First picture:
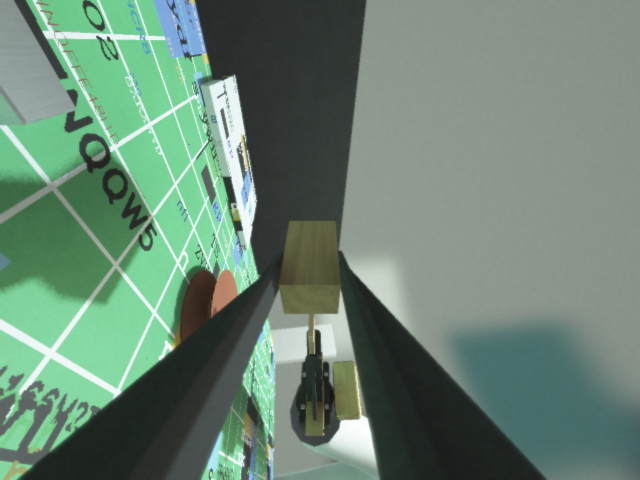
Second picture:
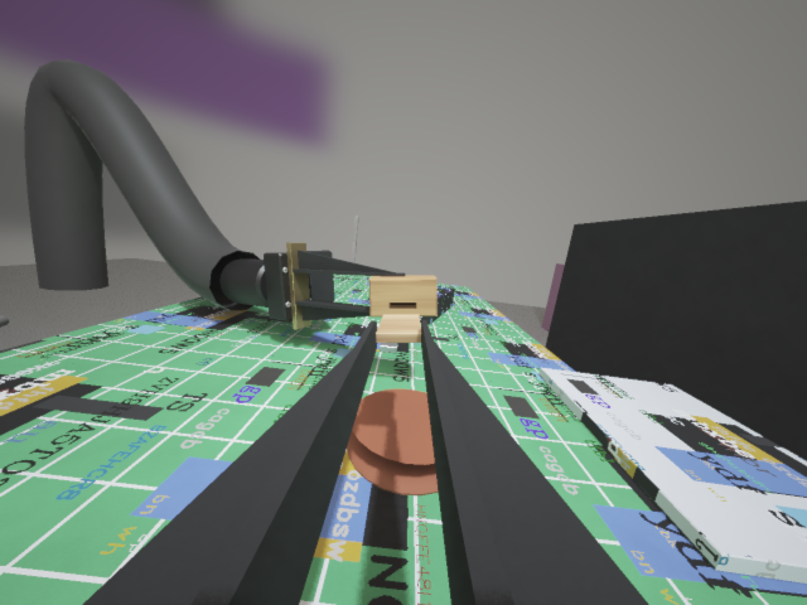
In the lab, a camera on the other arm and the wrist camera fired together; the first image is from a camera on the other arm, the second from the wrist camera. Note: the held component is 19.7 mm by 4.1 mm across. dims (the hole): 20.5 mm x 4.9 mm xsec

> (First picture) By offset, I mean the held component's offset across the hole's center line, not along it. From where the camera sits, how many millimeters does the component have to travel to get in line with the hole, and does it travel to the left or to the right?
4 mm, to the left
